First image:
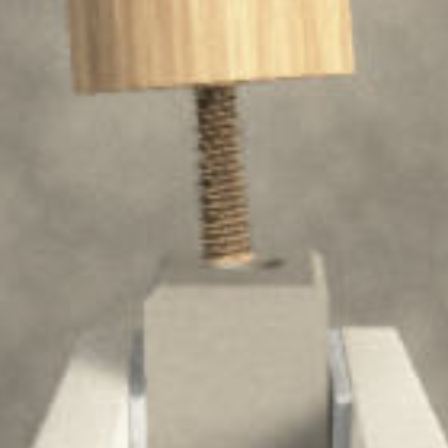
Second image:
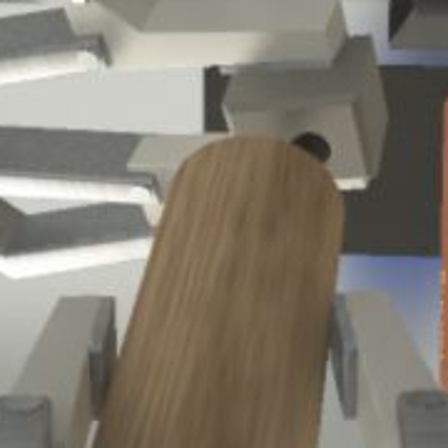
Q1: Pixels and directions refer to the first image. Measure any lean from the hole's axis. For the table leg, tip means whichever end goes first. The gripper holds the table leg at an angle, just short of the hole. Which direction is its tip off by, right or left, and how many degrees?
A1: Right, 4 degrees

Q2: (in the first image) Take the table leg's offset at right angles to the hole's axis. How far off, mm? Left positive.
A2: 2 mm

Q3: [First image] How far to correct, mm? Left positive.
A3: -2 mm

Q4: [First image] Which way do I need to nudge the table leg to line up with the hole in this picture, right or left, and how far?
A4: Right, 2 mm

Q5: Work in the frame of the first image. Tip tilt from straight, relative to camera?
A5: 5° toward the camera.

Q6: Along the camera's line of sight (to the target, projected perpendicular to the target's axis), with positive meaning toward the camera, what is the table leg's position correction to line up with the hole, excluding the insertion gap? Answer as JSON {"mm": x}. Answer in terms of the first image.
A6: {"mm": -7}

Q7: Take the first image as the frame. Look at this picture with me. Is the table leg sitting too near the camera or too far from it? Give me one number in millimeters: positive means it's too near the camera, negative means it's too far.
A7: +7 mm

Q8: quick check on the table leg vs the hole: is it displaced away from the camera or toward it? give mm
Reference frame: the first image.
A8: toward the camera, 7 mm
